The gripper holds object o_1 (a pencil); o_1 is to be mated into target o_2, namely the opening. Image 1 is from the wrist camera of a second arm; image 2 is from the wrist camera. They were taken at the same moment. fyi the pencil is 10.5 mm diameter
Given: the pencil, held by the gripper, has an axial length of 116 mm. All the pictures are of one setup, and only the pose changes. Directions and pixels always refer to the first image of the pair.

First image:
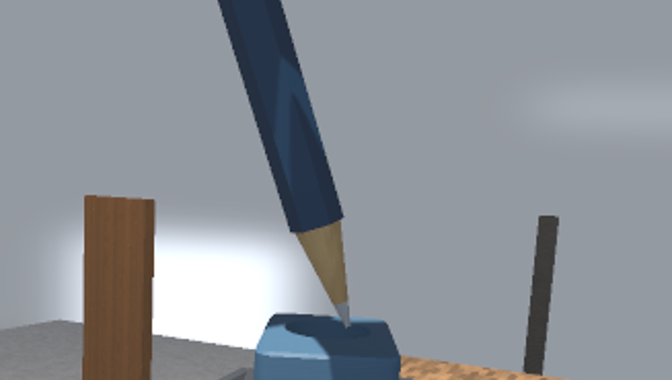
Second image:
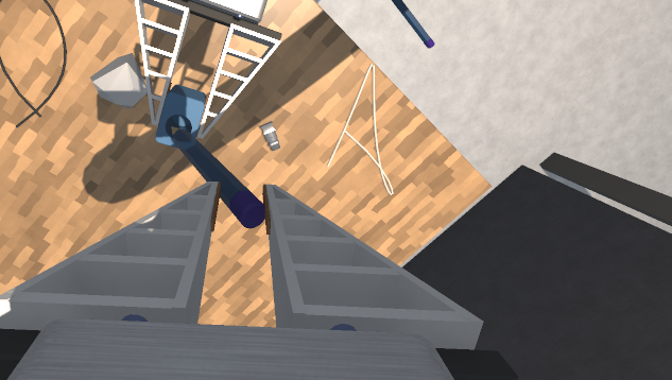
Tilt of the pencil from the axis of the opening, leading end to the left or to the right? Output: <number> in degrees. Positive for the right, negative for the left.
20
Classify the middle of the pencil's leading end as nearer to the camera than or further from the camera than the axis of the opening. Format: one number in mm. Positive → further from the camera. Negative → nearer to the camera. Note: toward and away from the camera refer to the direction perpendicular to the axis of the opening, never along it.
1.1
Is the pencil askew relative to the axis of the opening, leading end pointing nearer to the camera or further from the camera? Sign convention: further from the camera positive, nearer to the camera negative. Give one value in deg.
5
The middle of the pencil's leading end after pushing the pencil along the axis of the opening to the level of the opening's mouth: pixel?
[347, 329]

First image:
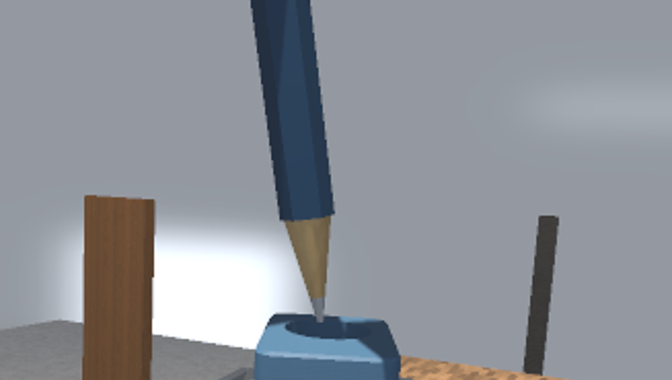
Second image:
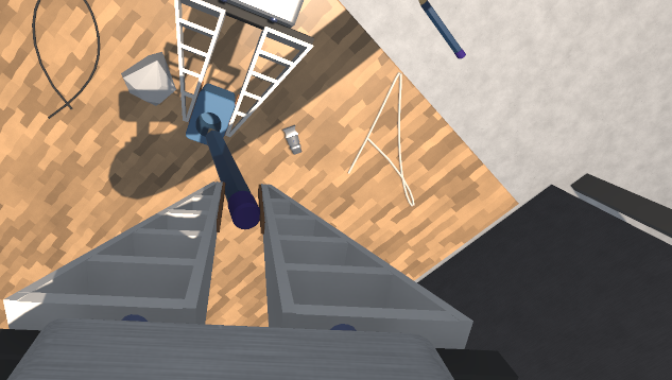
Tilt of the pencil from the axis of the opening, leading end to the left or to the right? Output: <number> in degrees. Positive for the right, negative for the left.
10
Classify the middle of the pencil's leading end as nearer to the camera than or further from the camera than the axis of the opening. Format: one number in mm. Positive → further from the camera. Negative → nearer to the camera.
2.0
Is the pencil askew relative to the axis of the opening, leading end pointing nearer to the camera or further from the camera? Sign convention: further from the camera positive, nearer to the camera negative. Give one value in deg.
3
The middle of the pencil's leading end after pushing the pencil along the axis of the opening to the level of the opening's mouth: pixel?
[320, 326]

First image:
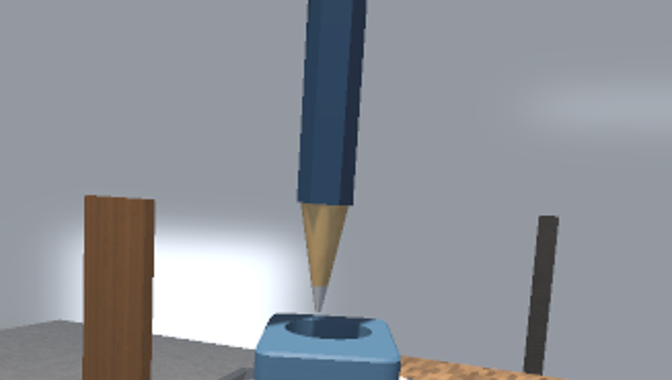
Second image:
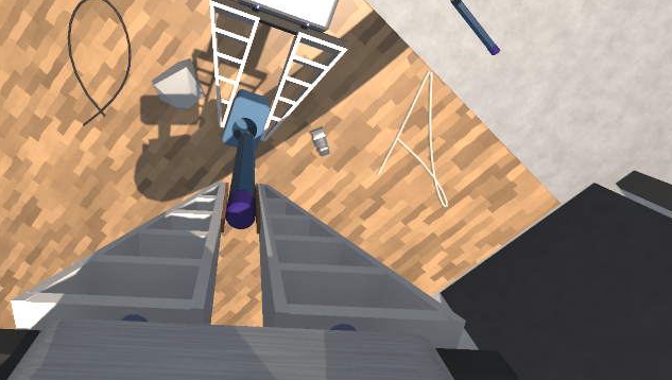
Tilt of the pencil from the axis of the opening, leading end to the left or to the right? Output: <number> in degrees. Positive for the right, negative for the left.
0
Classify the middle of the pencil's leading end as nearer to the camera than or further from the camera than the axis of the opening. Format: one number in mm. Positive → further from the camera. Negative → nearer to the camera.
-0.5
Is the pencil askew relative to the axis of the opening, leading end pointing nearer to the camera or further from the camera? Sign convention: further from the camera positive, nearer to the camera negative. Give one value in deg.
0
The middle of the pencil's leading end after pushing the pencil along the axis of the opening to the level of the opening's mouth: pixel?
[317, 328]
